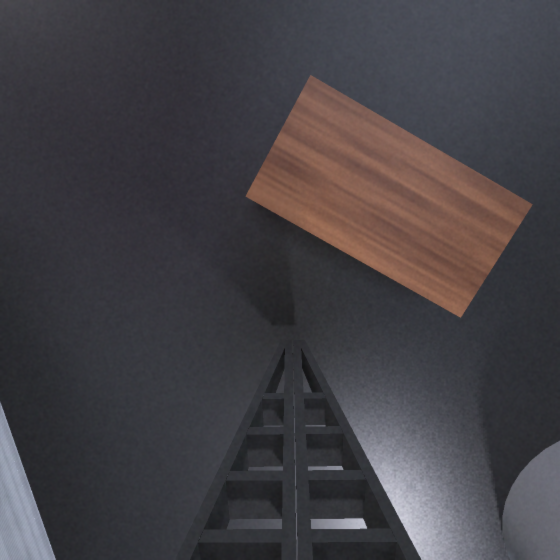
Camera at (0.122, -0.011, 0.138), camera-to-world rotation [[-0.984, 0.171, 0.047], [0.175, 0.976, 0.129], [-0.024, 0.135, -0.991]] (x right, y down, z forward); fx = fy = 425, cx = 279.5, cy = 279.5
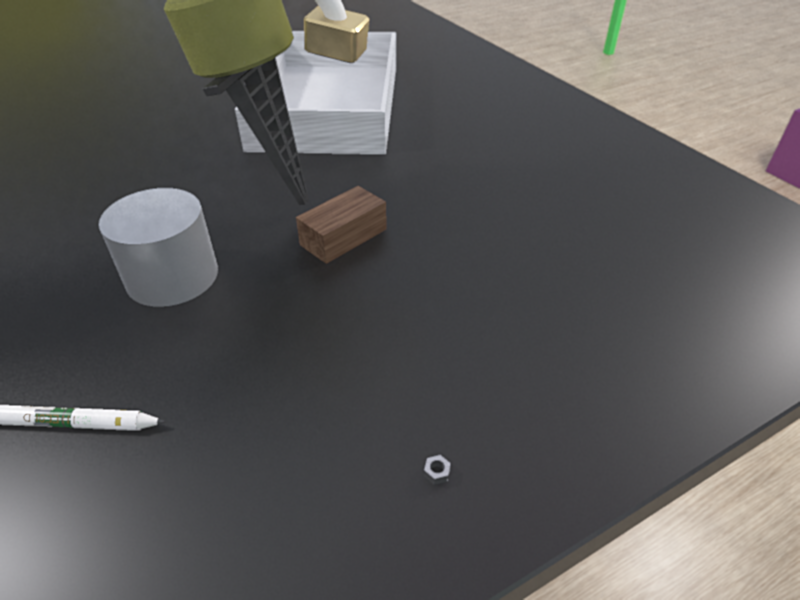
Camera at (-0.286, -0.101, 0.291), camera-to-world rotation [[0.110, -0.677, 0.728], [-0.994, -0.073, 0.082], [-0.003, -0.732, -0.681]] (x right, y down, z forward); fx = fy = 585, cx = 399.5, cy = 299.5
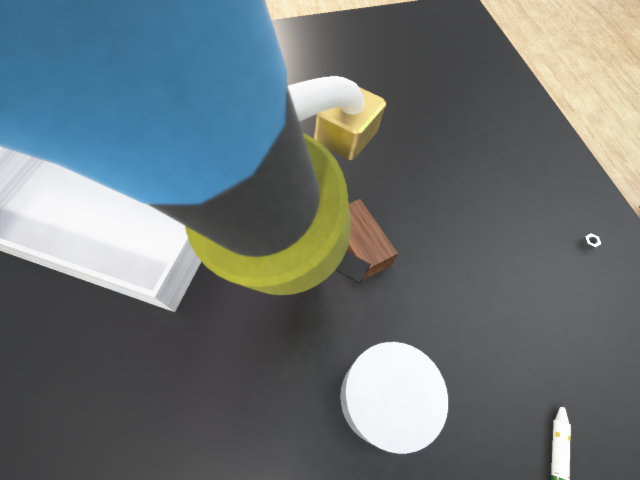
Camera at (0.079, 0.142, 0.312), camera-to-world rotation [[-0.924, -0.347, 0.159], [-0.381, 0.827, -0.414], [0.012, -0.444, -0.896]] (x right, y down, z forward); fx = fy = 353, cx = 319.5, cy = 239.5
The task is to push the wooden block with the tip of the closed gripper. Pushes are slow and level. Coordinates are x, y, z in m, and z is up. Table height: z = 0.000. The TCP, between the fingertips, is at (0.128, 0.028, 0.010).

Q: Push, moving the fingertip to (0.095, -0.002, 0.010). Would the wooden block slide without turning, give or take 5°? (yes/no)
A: no
